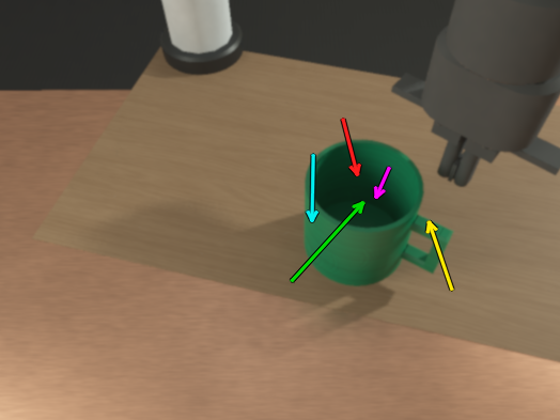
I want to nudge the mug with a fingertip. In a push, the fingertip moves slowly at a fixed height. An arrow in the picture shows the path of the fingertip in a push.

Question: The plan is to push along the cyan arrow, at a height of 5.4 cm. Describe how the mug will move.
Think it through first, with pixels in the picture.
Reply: The push goes from [313, 155] to [312, 220].
In the picture, it goes mostly down.
The center of mass is at [364, 222]. Projected to the push's height, it's at [367, 206].
The push's line passes left of the center of mass.
Pushing down, left of the center of mass, turns it counterclockwise.
Answer: It slides, and turns counterclockwise by about 45° (seen from above).
